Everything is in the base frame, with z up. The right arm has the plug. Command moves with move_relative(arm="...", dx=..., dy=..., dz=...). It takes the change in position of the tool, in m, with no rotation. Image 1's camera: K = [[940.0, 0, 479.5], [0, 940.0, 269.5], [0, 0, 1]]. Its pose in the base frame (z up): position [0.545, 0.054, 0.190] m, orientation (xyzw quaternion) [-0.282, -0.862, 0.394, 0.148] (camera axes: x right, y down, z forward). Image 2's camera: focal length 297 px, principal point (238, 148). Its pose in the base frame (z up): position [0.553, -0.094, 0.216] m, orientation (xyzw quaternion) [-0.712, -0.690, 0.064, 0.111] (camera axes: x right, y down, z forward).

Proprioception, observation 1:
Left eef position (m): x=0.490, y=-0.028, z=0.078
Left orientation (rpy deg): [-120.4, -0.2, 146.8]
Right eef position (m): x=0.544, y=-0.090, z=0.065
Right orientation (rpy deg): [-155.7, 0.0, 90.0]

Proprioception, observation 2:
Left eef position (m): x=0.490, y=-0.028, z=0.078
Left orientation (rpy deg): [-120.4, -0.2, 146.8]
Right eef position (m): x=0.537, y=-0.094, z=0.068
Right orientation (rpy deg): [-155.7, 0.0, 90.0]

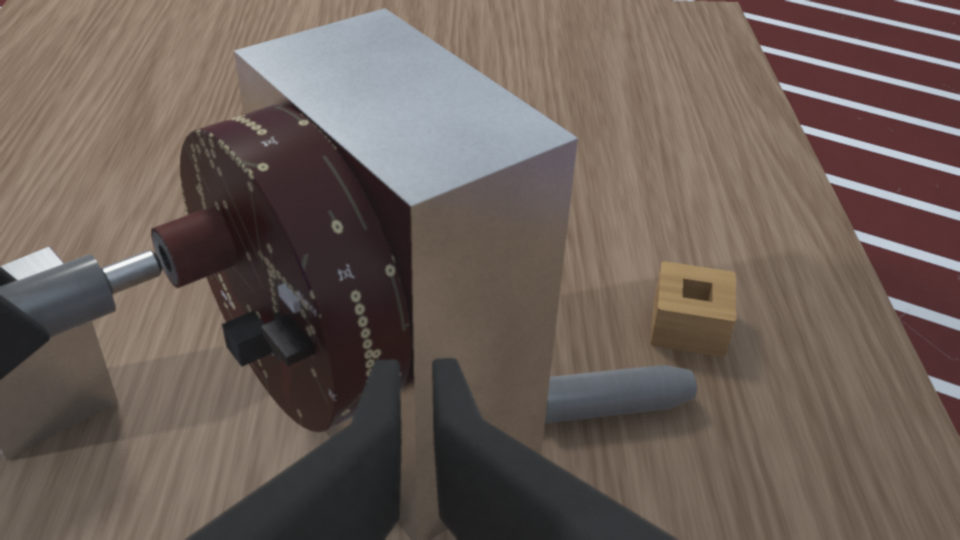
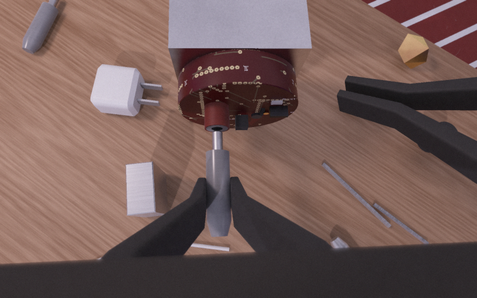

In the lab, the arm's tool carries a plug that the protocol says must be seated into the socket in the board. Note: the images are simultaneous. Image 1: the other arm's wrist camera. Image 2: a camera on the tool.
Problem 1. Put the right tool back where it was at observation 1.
move_relative(arm="right", dx=0.007, dy=0.004, dz=-0.003)

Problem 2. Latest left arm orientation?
[-120.4, -0.2, 146.8]
